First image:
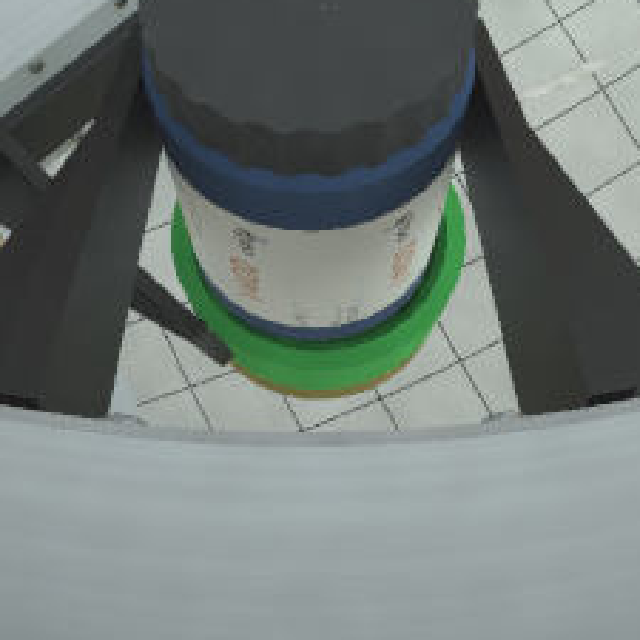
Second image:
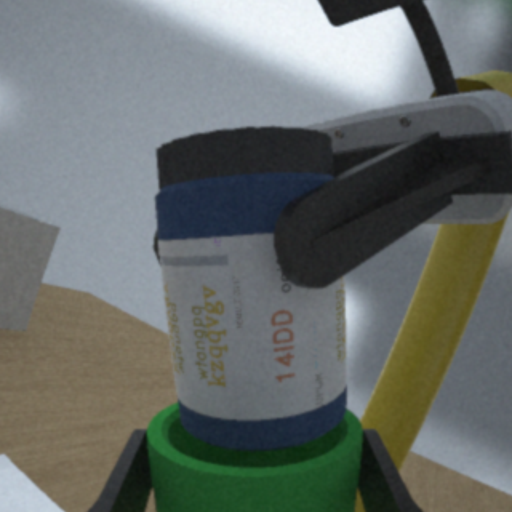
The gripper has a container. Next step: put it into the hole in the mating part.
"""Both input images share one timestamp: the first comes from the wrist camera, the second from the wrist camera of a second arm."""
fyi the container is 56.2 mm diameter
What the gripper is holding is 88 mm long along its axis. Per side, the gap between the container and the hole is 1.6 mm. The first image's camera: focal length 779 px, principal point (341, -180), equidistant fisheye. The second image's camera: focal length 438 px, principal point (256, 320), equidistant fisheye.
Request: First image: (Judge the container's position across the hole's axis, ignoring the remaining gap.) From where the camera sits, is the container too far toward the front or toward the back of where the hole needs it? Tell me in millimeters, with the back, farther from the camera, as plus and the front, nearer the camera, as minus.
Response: -3.0 mm
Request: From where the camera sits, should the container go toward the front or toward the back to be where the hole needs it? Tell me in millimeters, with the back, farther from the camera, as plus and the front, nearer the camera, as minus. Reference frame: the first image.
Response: +3.0 mm
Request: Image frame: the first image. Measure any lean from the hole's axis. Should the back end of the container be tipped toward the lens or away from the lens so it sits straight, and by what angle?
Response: Toward the lens, 5.4°
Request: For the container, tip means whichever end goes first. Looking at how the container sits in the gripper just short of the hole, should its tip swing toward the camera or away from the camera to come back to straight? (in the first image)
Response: Its tip should swing 5.4° away from the camera.
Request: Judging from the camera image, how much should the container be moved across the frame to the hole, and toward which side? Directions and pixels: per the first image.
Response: 1.1 mm toward the right
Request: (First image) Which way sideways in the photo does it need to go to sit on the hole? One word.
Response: right
